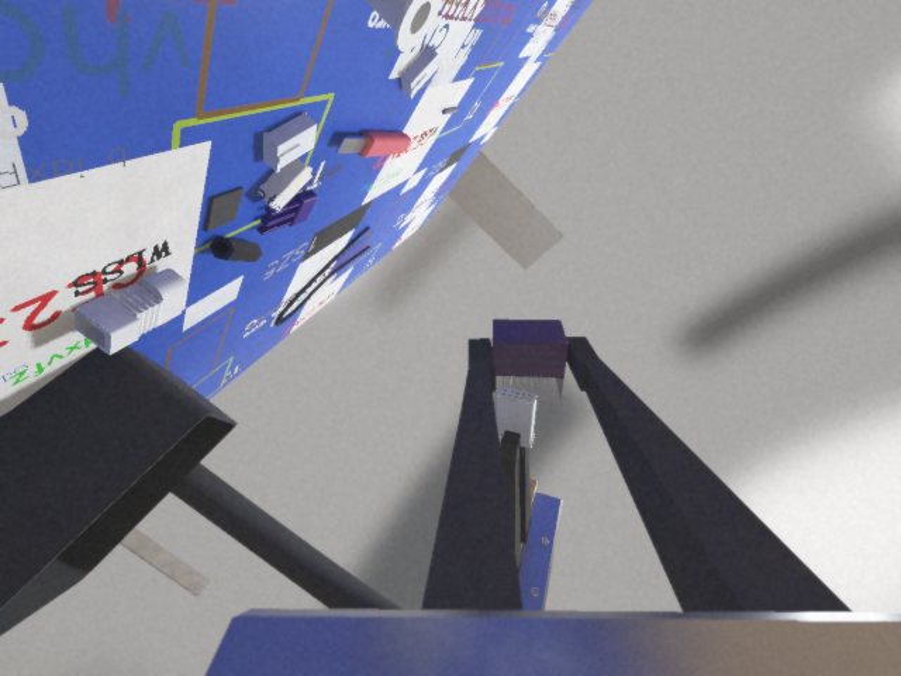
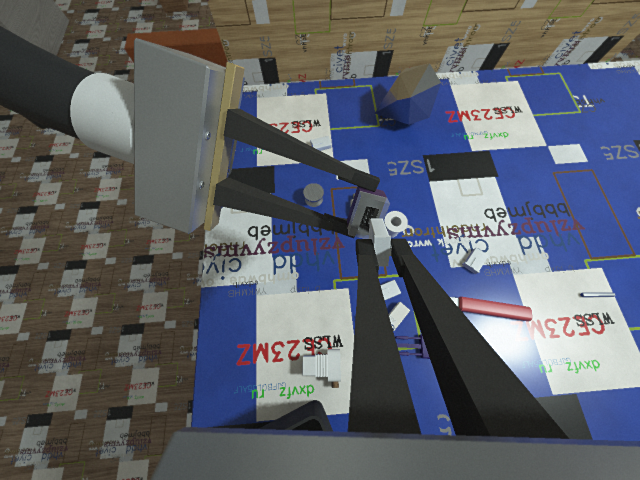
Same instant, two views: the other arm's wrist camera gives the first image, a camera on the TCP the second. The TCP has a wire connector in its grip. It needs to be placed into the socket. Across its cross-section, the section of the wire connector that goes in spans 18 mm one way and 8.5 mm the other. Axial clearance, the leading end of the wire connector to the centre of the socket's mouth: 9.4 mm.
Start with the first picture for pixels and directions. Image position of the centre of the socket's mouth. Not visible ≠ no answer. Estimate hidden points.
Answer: (524, 385)
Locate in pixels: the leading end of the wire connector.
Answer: (516, 395)
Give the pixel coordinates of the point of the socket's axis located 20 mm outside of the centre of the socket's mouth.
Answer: (521, 418)
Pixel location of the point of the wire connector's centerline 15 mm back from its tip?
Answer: (515, 418)
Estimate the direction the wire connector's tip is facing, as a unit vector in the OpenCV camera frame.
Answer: [-0.04, -0.86, -0.51]
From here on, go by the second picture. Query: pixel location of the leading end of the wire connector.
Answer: (375, 230)
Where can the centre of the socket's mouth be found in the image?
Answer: (368, 219)
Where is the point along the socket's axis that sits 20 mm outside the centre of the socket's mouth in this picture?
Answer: (371, 232)
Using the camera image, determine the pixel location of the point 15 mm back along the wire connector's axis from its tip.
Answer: (378, 241)
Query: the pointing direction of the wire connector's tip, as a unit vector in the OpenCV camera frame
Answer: [0.06, -0.47, 0.88]
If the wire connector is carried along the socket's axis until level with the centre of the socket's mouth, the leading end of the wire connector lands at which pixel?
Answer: (373, 225)
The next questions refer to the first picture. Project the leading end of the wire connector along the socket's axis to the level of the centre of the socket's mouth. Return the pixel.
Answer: (517, 379)
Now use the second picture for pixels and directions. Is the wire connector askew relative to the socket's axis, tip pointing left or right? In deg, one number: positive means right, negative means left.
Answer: 0
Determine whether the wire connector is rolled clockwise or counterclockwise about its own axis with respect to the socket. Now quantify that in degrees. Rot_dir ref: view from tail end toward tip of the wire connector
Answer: 16 degrees counterclockwise
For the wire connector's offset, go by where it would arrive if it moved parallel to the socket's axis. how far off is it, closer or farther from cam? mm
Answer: farther, 5 mm
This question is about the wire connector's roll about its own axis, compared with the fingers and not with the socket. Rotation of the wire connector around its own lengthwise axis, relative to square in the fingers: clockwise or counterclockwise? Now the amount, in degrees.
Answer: 0 degrees
